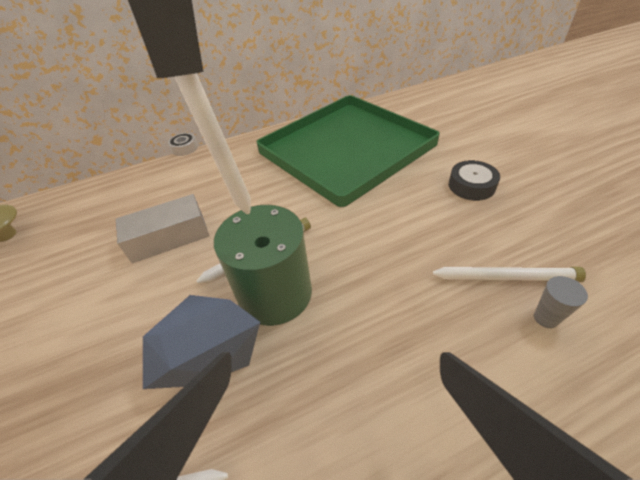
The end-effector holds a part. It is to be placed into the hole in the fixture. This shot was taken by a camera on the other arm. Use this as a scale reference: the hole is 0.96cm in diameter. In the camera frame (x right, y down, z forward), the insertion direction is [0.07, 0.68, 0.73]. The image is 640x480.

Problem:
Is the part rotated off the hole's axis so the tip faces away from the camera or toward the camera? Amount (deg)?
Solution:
toward, 9°

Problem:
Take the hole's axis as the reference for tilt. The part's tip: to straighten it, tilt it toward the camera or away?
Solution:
Away, by 9°.

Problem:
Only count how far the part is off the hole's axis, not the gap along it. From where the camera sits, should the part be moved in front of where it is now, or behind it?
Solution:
behind
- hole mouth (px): [262, 241]
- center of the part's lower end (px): [248, 212]
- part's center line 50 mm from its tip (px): [209, 127]
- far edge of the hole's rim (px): [260, 236]
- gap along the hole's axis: 26.8 mm
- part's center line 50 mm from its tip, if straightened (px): [223, 130]
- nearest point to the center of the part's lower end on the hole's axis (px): [253, 209]
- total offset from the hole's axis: 3.6 mm
